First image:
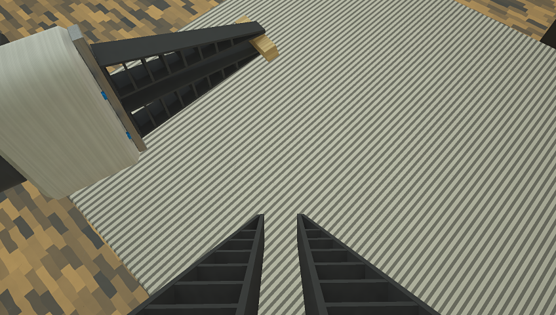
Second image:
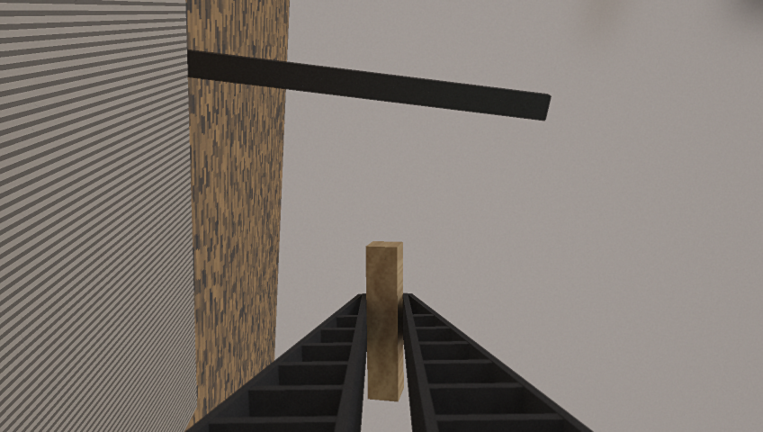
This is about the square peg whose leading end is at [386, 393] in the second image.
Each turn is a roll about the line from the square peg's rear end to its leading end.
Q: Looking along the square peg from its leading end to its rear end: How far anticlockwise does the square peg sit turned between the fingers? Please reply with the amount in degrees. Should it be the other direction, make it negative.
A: 12.5

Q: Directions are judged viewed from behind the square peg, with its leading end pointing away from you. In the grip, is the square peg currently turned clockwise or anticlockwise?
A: clockwise

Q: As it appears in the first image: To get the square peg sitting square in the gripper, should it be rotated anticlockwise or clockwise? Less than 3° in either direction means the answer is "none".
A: clockwise

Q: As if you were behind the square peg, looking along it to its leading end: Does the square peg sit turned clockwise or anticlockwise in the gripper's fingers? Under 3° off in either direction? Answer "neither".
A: clockwise
